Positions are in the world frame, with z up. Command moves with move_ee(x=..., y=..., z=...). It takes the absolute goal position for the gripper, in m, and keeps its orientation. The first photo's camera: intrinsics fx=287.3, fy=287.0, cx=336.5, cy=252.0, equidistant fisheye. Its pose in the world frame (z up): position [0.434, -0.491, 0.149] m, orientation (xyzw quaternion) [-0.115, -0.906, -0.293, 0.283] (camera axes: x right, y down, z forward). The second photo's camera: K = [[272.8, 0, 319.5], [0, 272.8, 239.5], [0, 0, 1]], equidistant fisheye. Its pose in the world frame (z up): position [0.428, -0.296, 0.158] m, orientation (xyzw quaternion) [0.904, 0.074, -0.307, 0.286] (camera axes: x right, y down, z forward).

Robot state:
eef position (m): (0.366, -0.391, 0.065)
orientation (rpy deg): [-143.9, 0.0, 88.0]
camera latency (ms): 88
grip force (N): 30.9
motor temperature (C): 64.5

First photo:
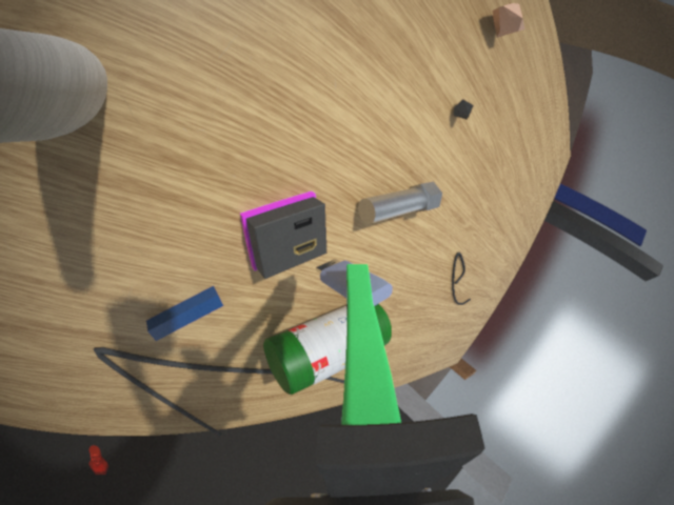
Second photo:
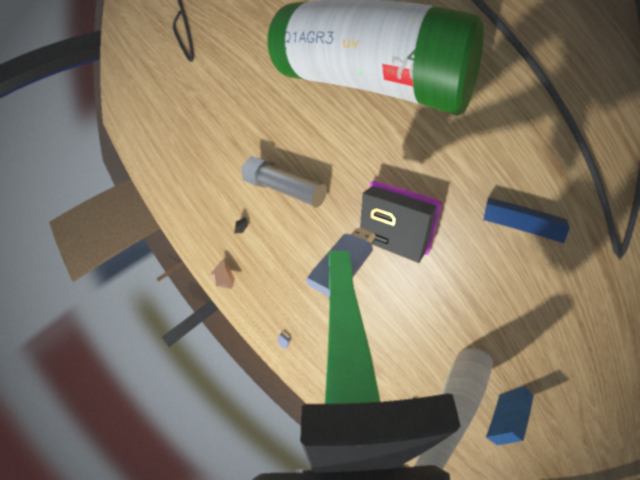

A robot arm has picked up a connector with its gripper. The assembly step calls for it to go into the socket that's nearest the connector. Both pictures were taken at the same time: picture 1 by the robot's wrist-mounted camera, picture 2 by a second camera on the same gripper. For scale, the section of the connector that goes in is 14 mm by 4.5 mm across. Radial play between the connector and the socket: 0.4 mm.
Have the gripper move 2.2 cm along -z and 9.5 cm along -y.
move_ee(x=0.366, y=-0.486, z=0.043)
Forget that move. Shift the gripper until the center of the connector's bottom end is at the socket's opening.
move_ee(x=0.366, y=-0.391, z=0.041)
